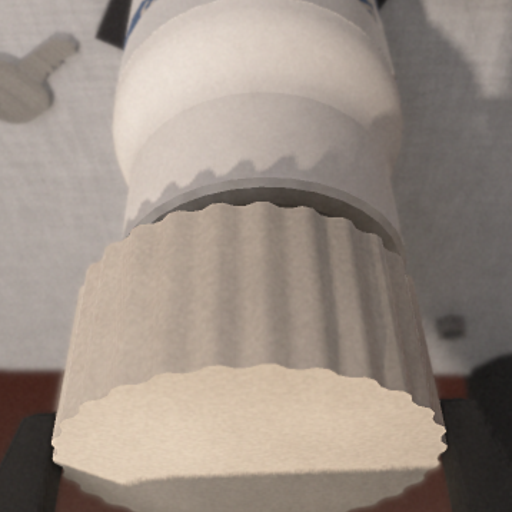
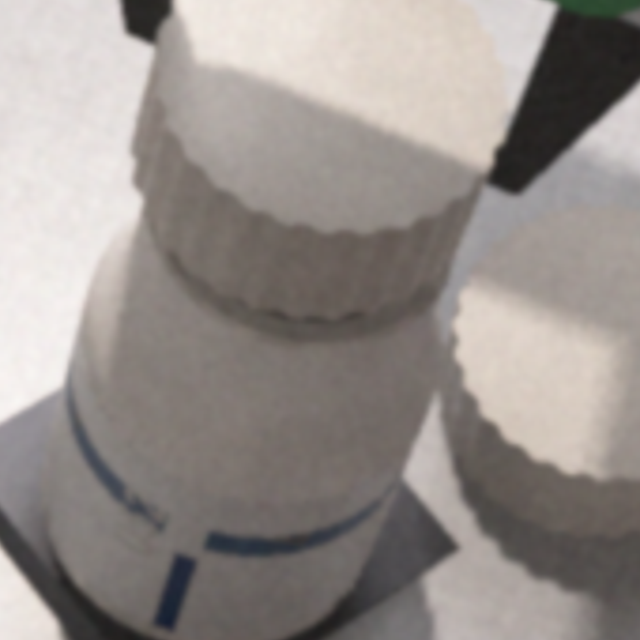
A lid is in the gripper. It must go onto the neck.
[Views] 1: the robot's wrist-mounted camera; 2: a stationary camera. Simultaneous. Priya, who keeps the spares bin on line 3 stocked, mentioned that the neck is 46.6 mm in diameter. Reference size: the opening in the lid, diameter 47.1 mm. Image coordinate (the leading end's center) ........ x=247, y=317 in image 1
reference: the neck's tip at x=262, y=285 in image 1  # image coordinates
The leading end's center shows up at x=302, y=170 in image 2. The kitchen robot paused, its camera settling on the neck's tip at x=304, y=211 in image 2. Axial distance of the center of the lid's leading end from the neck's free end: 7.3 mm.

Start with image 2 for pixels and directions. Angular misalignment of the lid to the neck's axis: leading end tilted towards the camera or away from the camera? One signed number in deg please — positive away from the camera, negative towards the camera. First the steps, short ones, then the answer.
Leading end at x=302, y=170
20 mm back along its center line: x=328, y=93
If it were straight, that would be at x=327, y=94
The difference has a component of 0.8 px away from the camera
At about 5.79 px/mm, that's 0.8 / 5.79 = 0.1 mm
Its back end leans asin(0.1 / 20) = 0° that way
Answer: 0

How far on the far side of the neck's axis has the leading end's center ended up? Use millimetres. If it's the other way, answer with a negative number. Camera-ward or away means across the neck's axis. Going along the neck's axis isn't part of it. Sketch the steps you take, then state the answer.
Image 2: leading end at x=302, y=170, neck at x=304, y=211
Image 1: leading end at x=247, y=317, neck at x=262, y=285
Let g be the gap along the axis, d the offset away from image 2's camera, and s the offset to the right in image 2
s ≈ -2.2 mm
In image 2 it looks 5.6 mm out along the axis: 0.56 g + 0.83 d = 5.6
In image 1 it looks 4.9 mm out along the axis: 0.8 g - 0.59 d - 0.07 s = 4.9
Solving: g = 7.3 mm, d = 1.8 mm
Answer: 1.8
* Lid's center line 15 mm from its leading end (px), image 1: x=249, y=406
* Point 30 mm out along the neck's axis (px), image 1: x=268, y=464
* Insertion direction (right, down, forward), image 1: [-0.02, -0.78, 0.63]
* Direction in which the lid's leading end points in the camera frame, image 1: [-0.02, -0.77, 0.63]
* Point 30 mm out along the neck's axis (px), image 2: x=342, y=98
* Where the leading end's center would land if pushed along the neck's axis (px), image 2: x=293, y=197
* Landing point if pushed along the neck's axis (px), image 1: x=247, y=279
